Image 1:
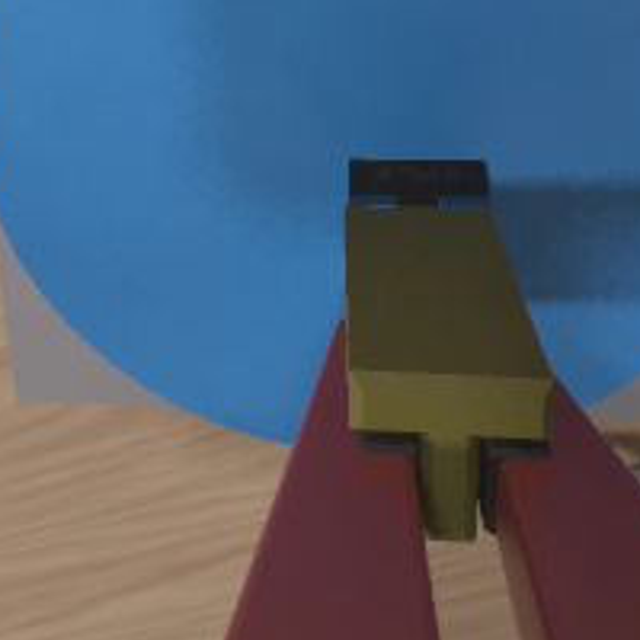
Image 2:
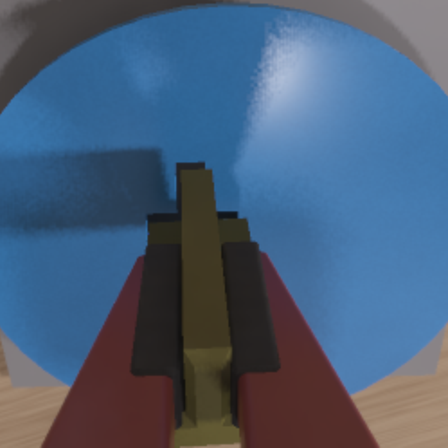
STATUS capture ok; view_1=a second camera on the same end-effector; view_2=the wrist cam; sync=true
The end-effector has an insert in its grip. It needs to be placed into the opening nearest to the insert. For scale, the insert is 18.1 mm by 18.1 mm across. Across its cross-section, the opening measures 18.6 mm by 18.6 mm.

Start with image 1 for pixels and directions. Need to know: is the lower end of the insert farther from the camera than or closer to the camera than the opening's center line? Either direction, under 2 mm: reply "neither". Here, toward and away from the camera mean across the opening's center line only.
Farther
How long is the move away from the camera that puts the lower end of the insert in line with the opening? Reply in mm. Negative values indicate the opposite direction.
-3
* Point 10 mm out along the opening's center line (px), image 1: x=430, y=269
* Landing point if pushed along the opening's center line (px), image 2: x=197, y=187
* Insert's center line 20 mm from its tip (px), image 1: x=433, y=376
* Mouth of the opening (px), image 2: x=191, y=202
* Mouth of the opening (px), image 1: x=419, y=221
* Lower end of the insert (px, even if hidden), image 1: x=413, y=265
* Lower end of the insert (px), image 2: x=197, y=204
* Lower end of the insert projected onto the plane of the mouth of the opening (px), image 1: x=409, y=243
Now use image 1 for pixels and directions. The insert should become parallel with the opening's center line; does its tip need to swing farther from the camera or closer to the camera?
Closer
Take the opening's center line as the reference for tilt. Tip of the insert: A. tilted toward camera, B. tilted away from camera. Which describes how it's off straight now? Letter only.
B
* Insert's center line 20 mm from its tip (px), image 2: x=203, y=310
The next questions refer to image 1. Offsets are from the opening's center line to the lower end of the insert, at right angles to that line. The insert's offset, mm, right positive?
-2 mm
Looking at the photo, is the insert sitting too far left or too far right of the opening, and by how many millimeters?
Too far left, 2 mm
